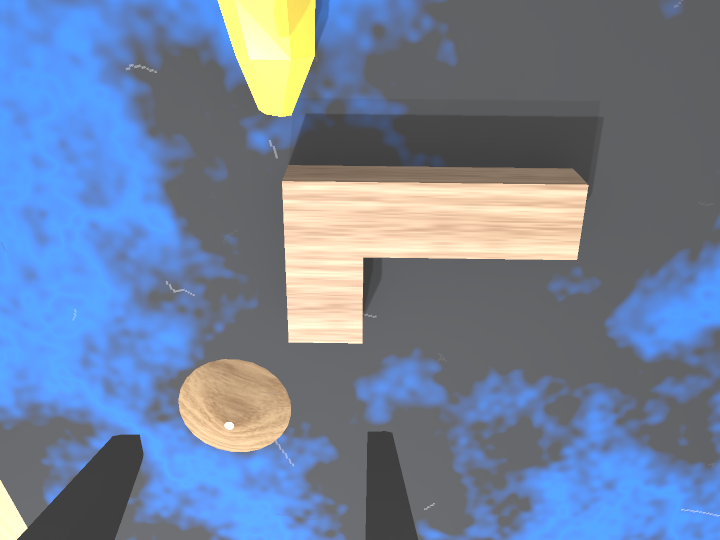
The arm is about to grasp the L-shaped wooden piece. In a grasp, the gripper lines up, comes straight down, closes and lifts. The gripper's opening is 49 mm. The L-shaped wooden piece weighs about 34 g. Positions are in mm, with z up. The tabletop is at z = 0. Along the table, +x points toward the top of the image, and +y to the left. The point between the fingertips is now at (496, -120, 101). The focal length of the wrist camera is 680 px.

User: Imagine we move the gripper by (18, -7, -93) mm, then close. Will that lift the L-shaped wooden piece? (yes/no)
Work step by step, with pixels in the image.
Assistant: Open fingertips: (243, 217) and (391, 214)
Their height above the table: 8 mm
Way in: a finger hits the L-shaped wooden piece at (392, 216).
Answer: no
